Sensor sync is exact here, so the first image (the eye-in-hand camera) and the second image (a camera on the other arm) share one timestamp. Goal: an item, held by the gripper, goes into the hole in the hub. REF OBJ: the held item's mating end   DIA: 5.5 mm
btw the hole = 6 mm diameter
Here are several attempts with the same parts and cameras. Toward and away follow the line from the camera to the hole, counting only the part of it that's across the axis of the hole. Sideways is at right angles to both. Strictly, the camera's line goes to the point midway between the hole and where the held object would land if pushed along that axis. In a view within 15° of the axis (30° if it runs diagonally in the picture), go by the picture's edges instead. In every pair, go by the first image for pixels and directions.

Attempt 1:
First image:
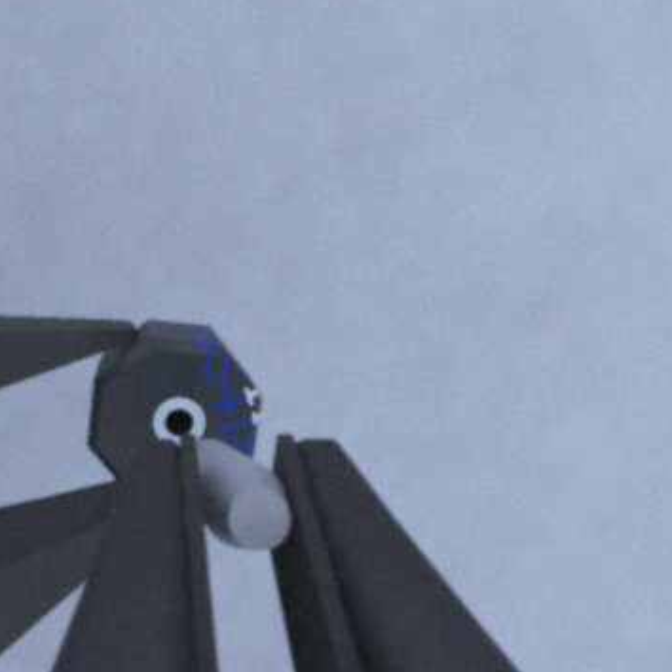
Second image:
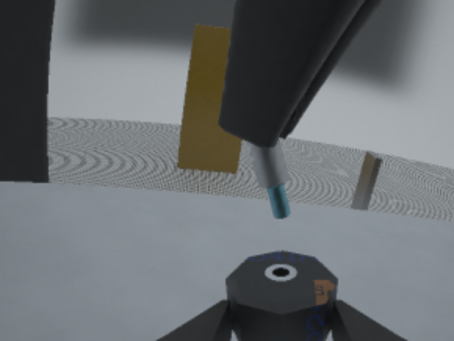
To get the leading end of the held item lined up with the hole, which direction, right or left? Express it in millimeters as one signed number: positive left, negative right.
+2.1

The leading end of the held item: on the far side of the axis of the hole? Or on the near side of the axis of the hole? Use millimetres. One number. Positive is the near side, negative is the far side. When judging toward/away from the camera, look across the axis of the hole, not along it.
-0.4
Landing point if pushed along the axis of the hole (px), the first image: (189, 422)
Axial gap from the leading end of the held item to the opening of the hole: 18.9 mm

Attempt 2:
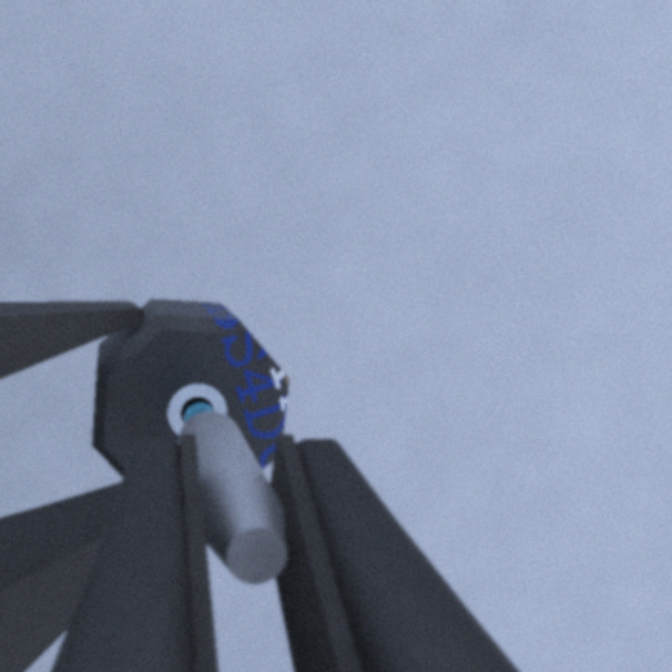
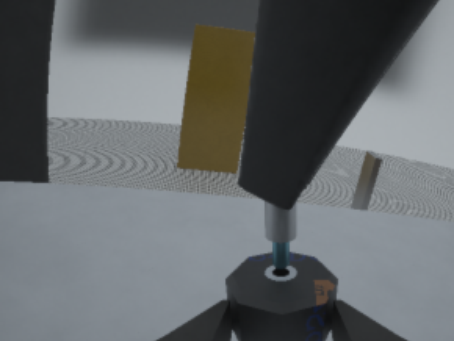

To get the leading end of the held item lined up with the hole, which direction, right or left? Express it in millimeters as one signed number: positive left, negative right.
0.0

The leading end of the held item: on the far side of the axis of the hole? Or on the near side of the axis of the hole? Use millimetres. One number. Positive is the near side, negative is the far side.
0.0
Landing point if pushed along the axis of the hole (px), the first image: (197, 412)
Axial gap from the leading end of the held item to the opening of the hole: 2.4 mm
